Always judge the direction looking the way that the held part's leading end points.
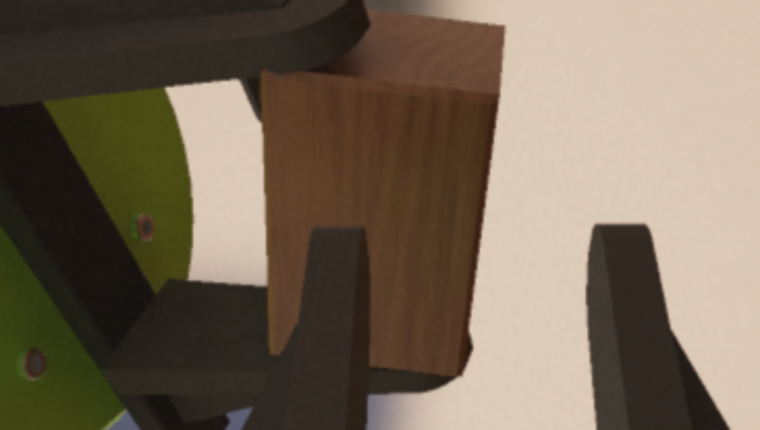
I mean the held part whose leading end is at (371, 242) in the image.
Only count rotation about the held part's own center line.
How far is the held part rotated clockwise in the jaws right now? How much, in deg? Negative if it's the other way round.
-19

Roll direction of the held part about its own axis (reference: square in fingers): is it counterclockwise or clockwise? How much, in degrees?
Counterclockwise, 19°
